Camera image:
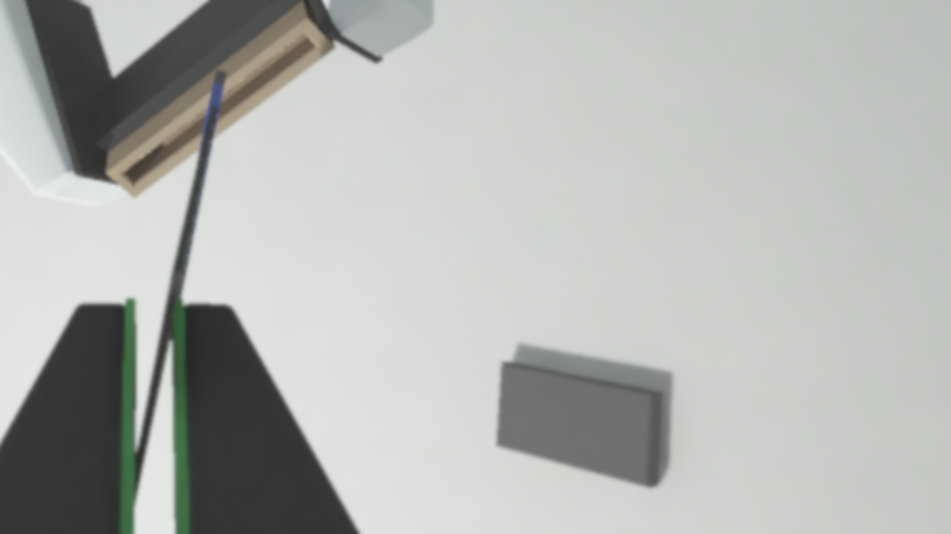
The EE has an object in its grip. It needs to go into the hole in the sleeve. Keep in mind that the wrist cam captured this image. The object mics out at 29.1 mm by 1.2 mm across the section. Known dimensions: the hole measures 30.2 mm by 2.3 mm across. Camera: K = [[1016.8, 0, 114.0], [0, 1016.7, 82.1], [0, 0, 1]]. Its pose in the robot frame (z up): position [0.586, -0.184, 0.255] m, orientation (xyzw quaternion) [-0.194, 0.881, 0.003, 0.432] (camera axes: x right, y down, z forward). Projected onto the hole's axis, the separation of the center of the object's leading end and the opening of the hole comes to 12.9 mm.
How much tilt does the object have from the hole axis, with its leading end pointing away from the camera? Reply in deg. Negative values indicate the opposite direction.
7

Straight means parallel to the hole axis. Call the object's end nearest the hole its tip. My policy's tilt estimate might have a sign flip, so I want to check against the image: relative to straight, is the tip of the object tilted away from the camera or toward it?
The tip is tilted away from the camera.

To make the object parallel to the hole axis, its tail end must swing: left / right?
Right

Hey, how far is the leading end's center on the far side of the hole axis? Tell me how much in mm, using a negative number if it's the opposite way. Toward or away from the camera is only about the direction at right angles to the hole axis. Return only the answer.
2.1

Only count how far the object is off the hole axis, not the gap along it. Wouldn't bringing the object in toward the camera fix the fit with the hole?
Yes

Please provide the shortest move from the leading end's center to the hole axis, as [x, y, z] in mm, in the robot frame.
[-1.4, -2.7, -0.5]

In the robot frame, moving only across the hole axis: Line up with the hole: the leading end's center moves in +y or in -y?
-y

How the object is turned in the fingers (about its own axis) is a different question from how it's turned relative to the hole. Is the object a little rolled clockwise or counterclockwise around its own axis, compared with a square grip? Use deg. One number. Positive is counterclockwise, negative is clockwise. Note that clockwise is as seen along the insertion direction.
-9

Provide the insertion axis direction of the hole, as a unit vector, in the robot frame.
[0.79, -0.31, -0.52]

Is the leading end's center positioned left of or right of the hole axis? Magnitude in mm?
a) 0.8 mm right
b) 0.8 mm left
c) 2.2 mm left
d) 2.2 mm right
c

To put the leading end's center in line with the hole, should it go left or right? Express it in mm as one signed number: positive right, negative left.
2.2

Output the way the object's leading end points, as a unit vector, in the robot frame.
[0.72, -0.24, -0.65]

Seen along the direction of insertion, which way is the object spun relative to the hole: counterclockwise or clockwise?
It's spun counterclockwise.

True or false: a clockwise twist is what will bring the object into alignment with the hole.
True
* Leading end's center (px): [198, 185]
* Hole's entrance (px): [215, 113]
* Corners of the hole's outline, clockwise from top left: [122, 173], [304, 34], [316, 47], [134, 184]
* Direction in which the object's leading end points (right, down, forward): [0.18, -0.37, 0.91]
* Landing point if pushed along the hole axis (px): [198, 127]
